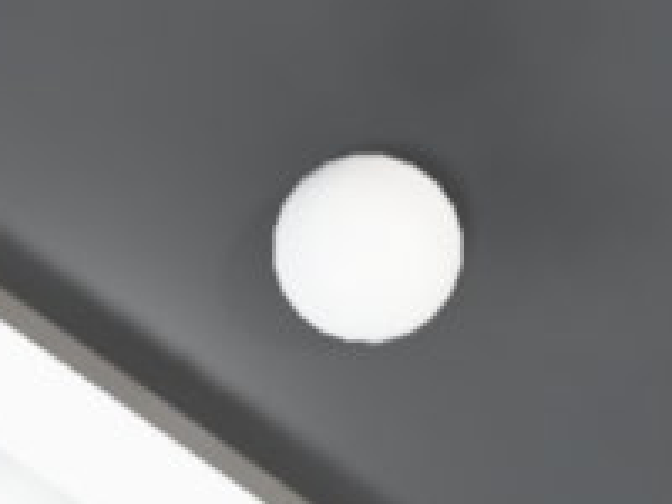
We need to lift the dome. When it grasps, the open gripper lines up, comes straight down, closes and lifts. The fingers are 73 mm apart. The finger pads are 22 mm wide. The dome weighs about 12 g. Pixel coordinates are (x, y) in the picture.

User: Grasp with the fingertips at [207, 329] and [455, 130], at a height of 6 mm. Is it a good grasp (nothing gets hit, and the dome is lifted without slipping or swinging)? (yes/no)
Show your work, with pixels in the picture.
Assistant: Way in: clear.
The fingers overlap it by 16 mm from their tips.
Width at the pads: 41 mm
Once gripped, the pads press on it about 15° from head-on.
Weight: about 12 g
Center of mass: [365, 253], 9 mm horizontally from the middle of where it's gripped
The pads can hold that.
Answer: yes
